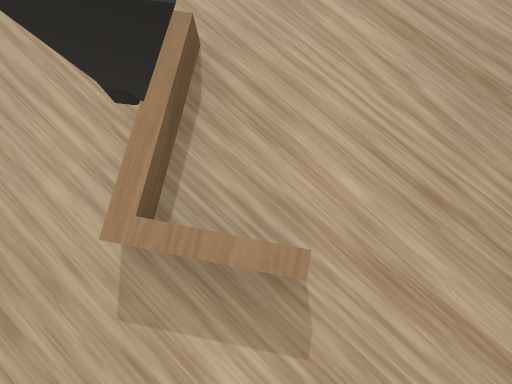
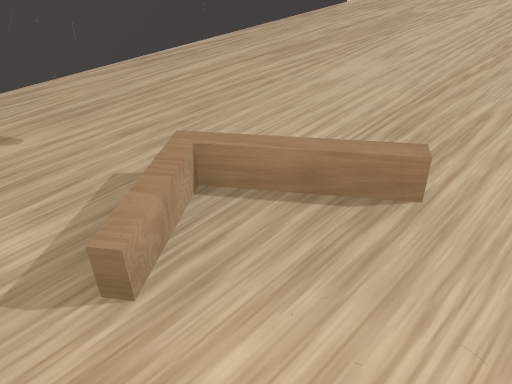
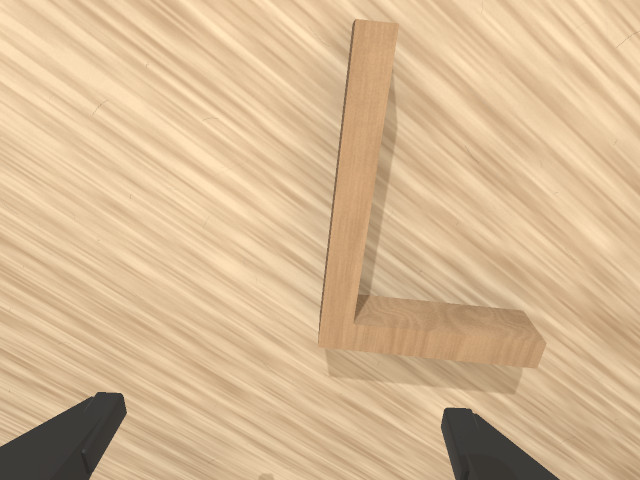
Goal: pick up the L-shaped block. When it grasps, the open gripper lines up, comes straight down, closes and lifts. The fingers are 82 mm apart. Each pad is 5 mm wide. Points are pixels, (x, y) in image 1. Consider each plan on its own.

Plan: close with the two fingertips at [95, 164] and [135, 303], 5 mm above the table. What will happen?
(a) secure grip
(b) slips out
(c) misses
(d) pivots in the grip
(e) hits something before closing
b

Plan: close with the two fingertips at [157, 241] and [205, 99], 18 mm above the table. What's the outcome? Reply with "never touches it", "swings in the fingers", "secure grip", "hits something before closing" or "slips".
hits something before closing

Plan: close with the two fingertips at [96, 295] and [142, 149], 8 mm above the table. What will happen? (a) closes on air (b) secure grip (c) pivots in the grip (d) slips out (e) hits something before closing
e

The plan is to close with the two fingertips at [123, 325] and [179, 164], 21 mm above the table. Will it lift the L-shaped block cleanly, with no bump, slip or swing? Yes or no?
Yes

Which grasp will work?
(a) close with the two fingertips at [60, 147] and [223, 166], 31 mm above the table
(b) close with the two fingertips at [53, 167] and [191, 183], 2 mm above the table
(b)

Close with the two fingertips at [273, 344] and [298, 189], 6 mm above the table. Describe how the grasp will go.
It's held firmly, and lifts cleanly.

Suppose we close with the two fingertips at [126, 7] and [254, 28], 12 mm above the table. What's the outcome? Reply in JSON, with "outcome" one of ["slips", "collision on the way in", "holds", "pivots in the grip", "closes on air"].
{"outcome": "closes on air"}

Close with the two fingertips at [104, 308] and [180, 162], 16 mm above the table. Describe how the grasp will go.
It's held firmly, and lifts cleanly.
